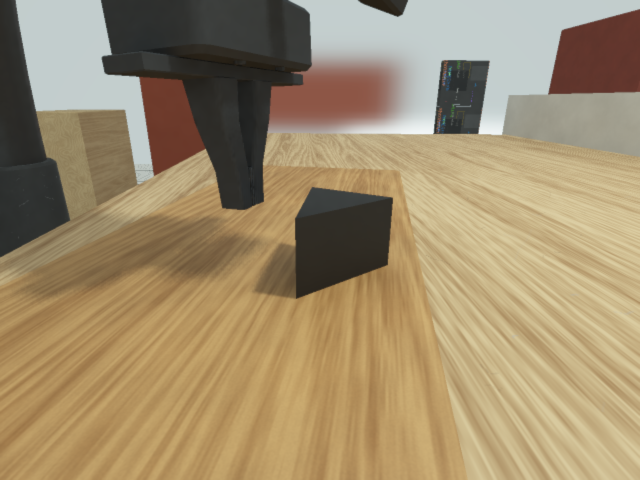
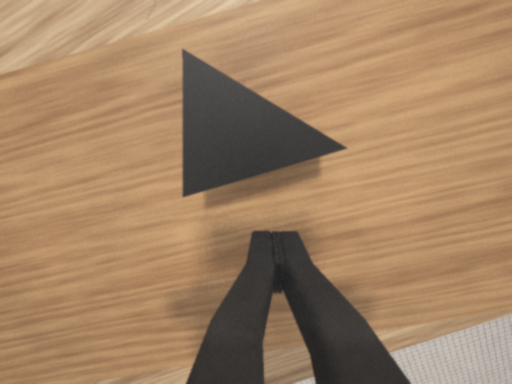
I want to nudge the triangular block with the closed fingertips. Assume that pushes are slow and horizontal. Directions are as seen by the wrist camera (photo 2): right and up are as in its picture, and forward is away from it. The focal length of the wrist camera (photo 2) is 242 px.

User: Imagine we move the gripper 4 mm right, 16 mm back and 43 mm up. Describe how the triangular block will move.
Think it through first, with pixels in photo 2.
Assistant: The push goes from [274, 245] to [288, 136].
In photo 2, it goes mostly up.
The center of mass is at [241, 130]. Projected to the push's height, it's at [239, 135].
The push's line passes right of the center of mass.
Pushing up, right of the center of mass, turns it counterclockwise.
Answer: It slides, and turns counterclockwise by about 30° (seen from above).
